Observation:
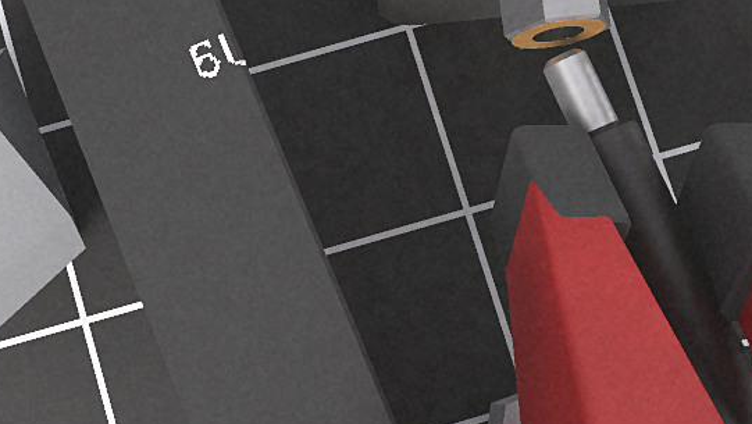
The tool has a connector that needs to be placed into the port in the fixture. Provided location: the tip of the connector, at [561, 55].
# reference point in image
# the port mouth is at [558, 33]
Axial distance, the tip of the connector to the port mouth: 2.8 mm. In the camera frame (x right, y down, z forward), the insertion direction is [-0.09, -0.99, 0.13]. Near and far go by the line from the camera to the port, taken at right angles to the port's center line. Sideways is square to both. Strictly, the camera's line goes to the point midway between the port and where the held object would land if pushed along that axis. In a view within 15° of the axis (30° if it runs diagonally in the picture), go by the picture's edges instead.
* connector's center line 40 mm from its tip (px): [702, 350]
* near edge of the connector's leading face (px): [561, 53]
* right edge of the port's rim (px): [584, 29]
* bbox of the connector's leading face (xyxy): [546, 48, 576, 62]
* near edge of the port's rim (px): [557, 27]
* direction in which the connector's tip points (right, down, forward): [-0.40, -0.91, 0.08]
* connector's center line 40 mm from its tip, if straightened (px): [606, 377]
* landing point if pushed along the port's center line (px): [558, 33]
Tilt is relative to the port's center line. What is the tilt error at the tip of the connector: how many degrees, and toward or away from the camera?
9° toward the camera
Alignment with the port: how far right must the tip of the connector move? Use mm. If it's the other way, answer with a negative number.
0.0
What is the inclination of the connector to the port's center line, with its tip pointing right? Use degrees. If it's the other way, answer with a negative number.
-16
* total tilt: 18°
